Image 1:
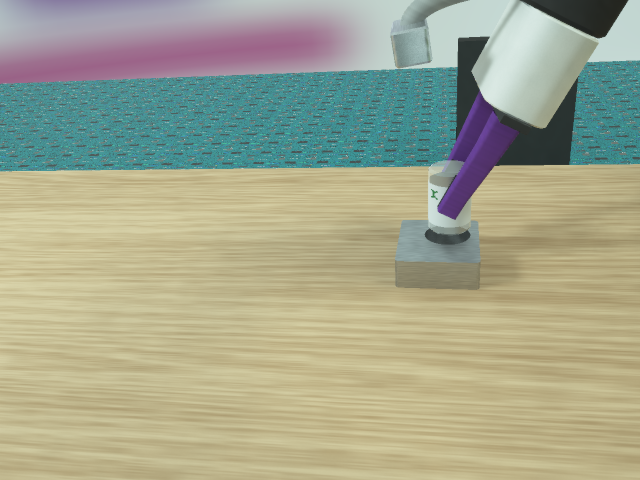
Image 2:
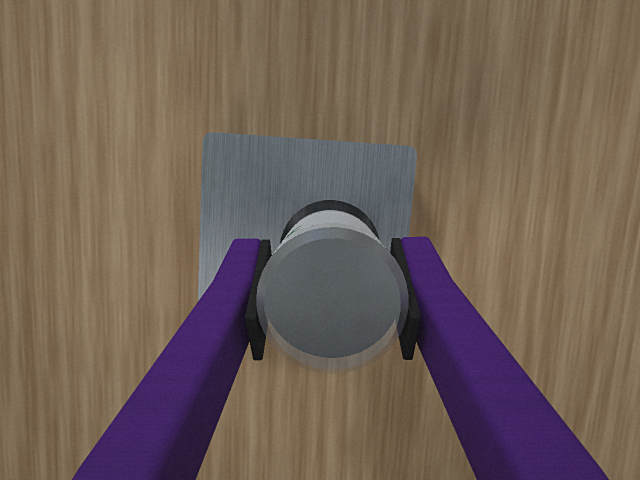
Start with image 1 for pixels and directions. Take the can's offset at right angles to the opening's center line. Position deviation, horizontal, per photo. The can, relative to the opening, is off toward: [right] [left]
Right
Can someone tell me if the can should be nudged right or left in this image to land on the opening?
It should be nudged left.
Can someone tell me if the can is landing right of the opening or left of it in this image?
It's landing right of it.
